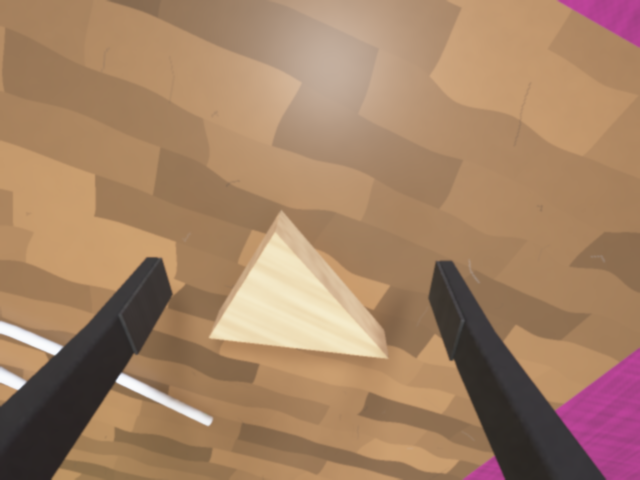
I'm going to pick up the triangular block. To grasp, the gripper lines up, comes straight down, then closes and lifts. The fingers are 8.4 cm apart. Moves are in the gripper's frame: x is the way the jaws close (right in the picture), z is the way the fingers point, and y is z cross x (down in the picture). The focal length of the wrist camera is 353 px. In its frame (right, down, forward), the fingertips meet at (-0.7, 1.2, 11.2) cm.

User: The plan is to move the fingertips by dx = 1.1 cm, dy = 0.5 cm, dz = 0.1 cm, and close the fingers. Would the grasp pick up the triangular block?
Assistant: No

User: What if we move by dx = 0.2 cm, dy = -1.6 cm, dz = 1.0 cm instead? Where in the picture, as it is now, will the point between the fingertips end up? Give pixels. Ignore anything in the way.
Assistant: (305, 218)

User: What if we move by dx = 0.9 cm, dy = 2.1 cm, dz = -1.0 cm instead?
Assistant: (325, 349)
